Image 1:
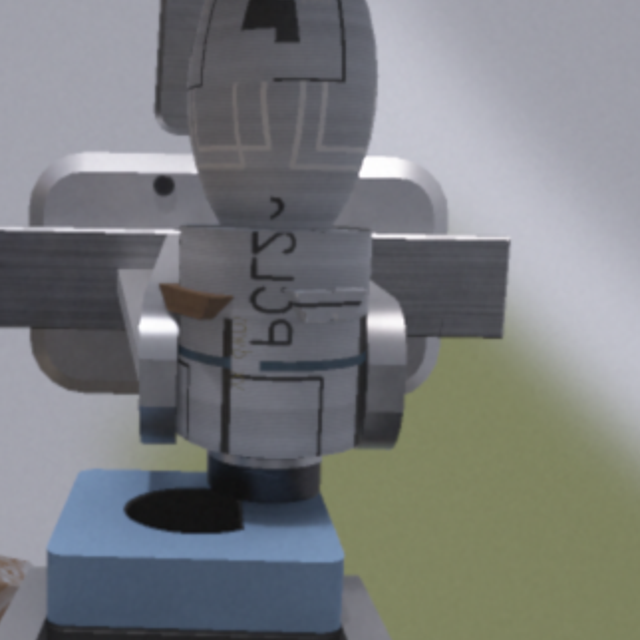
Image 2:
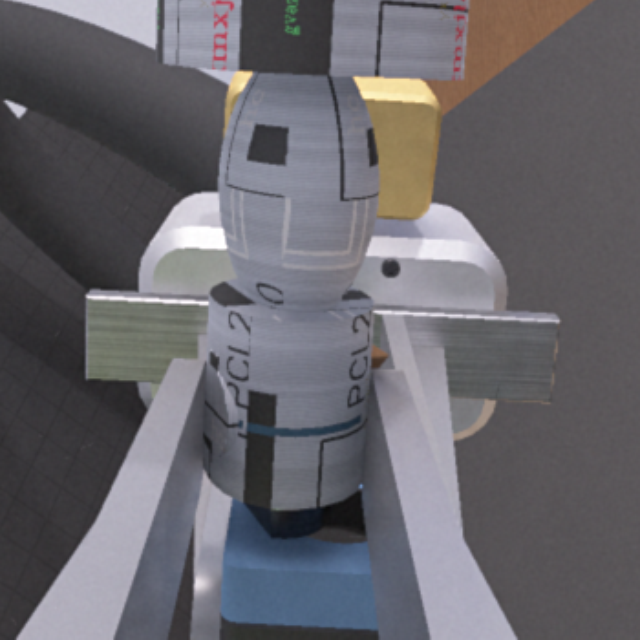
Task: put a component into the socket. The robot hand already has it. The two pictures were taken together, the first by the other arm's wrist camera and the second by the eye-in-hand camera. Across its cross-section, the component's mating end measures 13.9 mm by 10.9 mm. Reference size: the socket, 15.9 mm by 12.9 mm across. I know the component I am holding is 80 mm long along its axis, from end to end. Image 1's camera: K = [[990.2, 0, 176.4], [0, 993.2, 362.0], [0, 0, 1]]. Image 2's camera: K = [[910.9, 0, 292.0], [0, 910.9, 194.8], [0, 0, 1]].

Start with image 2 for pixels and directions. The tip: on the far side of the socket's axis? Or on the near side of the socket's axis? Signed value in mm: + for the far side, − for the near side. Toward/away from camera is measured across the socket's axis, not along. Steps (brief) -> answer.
Image 2: tip at (280, 512), socket at (338, 511)
Image 1: tip at (265, 485), socket at (195, 509)
Let g be the gap along the axis, d the offset away from image 2's camera, and s the offset to the right in image 2
s ≈ -8.0 mm
In image 2 it looks -0.8 mm out along the axis: 0.88 g + 0.47 d + 0.02 s = -0.8
In image 1 it looks 3.0 mm out along the axis: 0.95 g - 0.32 d + 0.01 s = 3.0
Solving: g = 1.7 mm, d = -4.6 mm
Answer: -4.6
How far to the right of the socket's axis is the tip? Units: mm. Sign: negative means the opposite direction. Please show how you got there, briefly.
Tip at (280, 512), socket at (338, 511)
Gap along the axis ≈ 1.7 mm
Pushed straight in, it lands at (280, 524)
Its miss has a component of 57.9 px left
Scale that way ≈ 7.27 px/mm
Offset = 57.9 / 7.27 = 8.0 mm
Answer: -8.0
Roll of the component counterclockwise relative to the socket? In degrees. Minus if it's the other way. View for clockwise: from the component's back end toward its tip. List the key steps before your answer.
Across its tip, its midline runs from (244, 519) to (315, 506)
Matched to the socket, that would run from (242, 510) to (319, 514)
So it's rolled about 26° counterclockwise
Answer: 26
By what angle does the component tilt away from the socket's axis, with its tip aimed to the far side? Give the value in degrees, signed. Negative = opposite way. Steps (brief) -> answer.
If it were straight, the component would be seen about 62° from end-on
It's seen about 62° from end-on
Its back end leans 62 - 62 = 0°
Answer: 0
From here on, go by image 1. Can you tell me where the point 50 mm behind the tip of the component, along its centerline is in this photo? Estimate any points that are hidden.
(280, 43)
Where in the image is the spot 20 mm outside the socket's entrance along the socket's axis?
(199, 335)
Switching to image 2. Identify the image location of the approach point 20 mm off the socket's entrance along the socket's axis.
(347, 375)
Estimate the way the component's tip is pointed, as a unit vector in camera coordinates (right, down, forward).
[-0.05, 0.99, 0.16]
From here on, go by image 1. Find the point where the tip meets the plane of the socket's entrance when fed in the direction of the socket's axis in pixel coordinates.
(264, 499)
